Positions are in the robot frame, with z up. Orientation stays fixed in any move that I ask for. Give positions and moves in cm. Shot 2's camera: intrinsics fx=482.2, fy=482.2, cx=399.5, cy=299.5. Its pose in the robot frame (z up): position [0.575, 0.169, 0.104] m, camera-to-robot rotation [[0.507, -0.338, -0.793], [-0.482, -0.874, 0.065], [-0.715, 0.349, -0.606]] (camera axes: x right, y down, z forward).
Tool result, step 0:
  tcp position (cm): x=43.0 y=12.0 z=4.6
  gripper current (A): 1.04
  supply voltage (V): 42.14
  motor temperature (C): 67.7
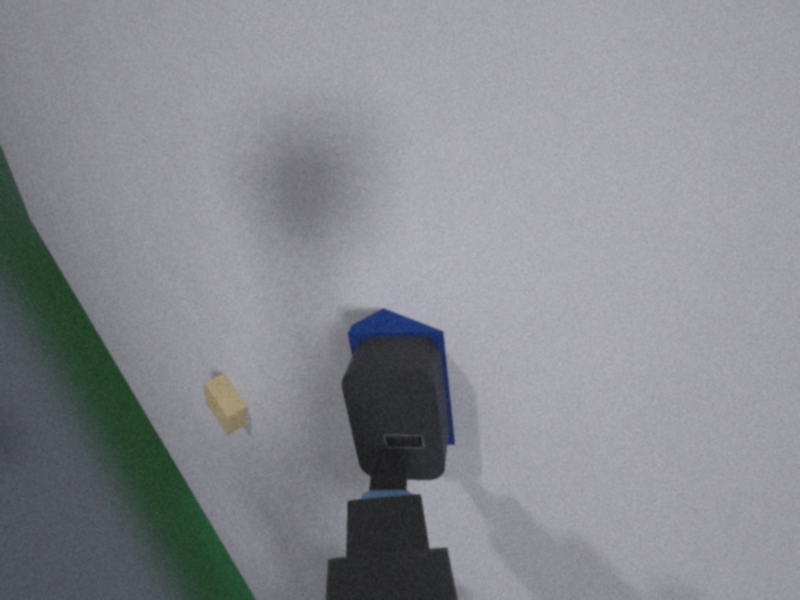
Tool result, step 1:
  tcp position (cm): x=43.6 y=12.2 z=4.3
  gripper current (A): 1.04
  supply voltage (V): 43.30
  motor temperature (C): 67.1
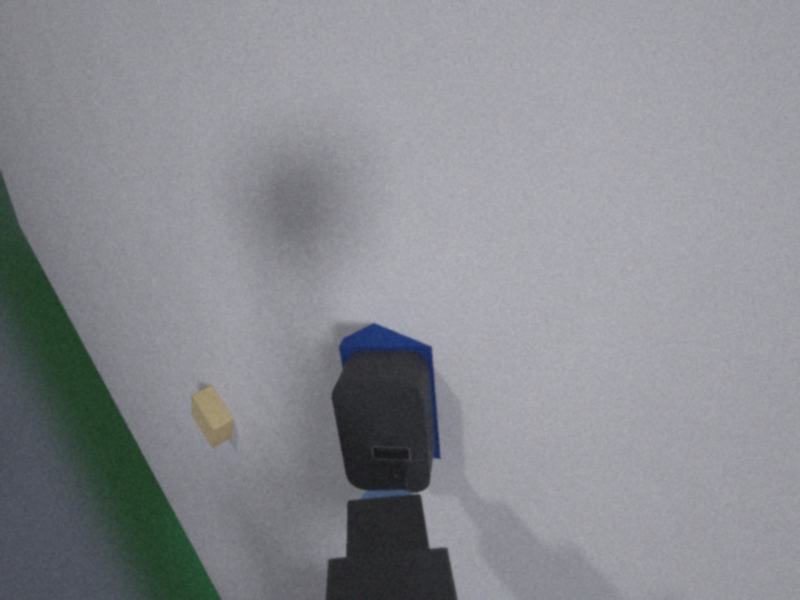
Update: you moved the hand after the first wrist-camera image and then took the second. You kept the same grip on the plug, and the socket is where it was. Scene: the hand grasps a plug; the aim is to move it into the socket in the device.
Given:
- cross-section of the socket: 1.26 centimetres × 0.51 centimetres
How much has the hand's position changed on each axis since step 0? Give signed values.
x=0.6 y=0.2 z=-0.3
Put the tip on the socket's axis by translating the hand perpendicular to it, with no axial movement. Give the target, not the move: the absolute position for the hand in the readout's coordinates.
x=43.8 y=12.4 z=4.3
